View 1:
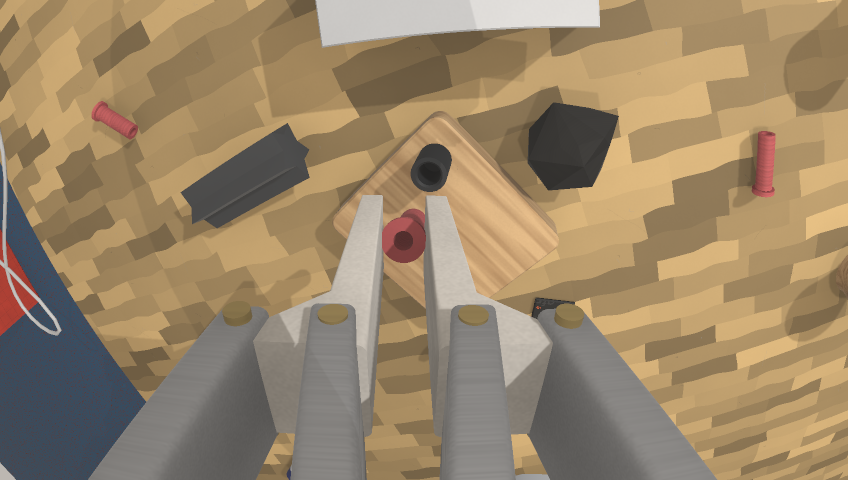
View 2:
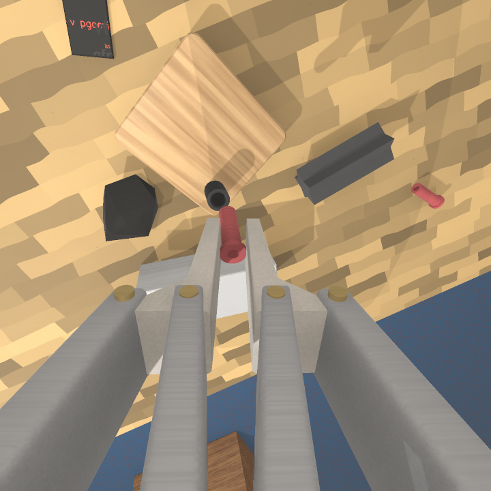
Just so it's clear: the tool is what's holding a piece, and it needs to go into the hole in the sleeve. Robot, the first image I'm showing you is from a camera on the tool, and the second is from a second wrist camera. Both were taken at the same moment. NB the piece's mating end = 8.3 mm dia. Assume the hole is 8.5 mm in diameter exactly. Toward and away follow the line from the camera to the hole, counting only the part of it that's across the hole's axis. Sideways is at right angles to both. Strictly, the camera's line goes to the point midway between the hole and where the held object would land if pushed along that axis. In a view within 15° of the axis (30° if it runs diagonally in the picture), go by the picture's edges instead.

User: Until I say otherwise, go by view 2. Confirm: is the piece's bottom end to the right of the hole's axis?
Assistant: yes

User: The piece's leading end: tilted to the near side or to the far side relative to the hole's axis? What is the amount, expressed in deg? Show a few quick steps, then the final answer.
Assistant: Leading end at (227, 213)
20 mm back along its center line: (231, 241)
If it were straight, that would be at (235, 230)
The difference has a component of 10.1 px to the far side
At about 2.13 px/mm, that's 10.1 / 2.13 = 4.7 mm
Its tail end leans asin(4.7 / 20) = 14° that way, so its leading end points to the near side
Answer: near side, 14 deg

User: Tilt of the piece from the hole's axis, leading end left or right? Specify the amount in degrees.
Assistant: right, 9 deg

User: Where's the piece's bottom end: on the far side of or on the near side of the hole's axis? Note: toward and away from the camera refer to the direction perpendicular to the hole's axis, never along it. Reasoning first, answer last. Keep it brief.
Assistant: View 2: leading end at (227, 213), hole at (218, 200)
View 1: leading end at (413, 222), hole at (428, 174)
Let g be the gap along the axis, d the offset away from view 2's camera, and s the offset to the right in view 2
s ≈ 1.5 mm
In view 2 it looks 7.2 mm out along the axis: 0.34 g + 0.94 d - 0.01 s = 7.2
In view 1 it looks 14.8 mm out along the axis: 0.36 g - 0.71 d + 0.6 s = 14.8
Solving: g = 31.4 mm, d = -3.7 mm
Answer: near side

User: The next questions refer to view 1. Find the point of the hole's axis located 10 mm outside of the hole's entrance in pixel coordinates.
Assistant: (424, 184)

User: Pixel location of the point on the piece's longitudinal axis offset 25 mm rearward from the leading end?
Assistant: (404, 238)

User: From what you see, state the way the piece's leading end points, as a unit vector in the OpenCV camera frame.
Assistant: [0.07, -0.20, 0.98]

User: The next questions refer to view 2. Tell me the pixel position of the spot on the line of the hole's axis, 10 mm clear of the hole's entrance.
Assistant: (221, 205)

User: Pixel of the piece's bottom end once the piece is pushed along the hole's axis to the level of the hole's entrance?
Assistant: (218, 193)

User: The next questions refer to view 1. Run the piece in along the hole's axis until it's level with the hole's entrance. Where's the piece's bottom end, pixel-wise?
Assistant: (428, 185)

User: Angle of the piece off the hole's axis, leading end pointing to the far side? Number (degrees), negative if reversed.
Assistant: 17

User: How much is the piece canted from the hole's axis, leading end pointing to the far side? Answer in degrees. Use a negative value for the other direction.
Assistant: 17
